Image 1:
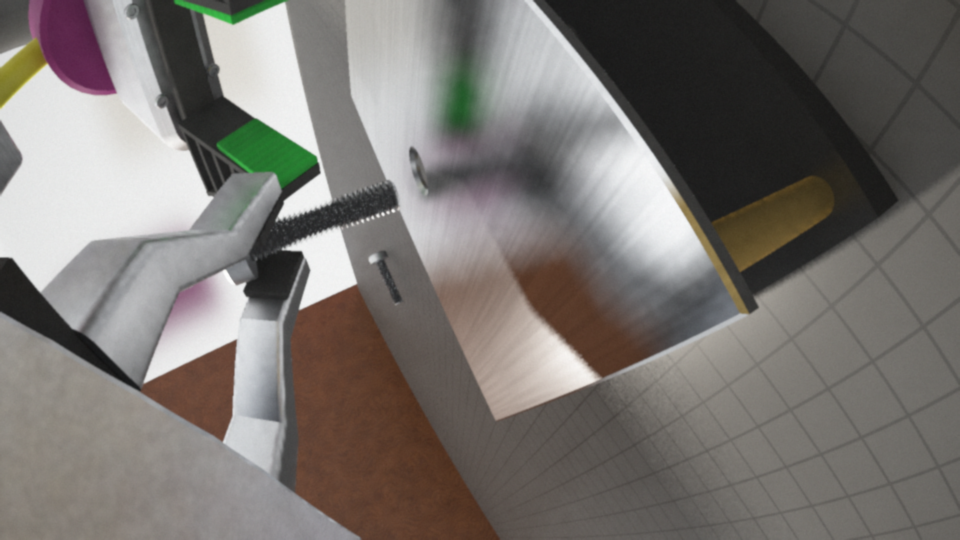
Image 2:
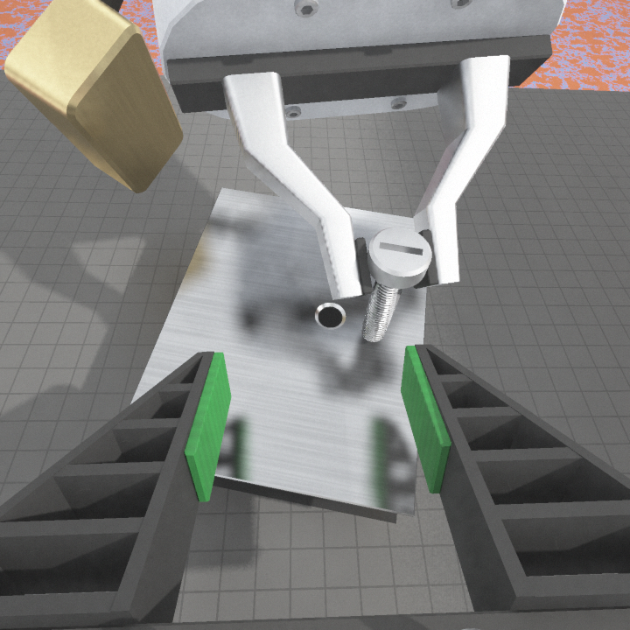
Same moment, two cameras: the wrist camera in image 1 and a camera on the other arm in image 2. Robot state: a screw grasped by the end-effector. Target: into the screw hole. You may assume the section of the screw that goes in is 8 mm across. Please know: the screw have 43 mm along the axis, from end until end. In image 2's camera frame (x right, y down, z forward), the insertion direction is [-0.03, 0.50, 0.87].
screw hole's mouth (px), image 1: (418, 170)
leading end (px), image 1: (395, 194)
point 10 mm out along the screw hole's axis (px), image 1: (372, 185)
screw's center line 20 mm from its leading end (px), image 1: (314, 221)
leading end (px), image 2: (372, 331)
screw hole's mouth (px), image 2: (330, 315)
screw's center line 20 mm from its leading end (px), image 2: (383, 299)
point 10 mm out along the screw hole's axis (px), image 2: (332, 300)
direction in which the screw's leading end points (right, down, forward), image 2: [-0.04, 0.50, 0.87]
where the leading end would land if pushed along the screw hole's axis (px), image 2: (371, 336)
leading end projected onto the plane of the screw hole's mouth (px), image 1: (407, 190)
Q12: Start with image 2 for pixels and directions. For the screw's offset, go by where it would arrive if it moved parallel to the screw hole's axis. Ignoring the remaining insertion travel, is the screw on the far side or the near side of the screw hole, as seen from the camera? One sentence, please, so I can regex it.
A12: It is on the near side.
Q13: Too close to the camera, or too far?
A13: Too close.
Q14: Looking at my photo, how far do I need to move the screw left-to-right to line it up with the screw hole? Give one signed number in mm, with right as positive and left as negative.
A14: -15 mm
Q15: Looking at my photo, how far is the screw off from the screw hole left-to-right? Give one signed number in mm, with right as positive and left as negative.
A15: +15 mm
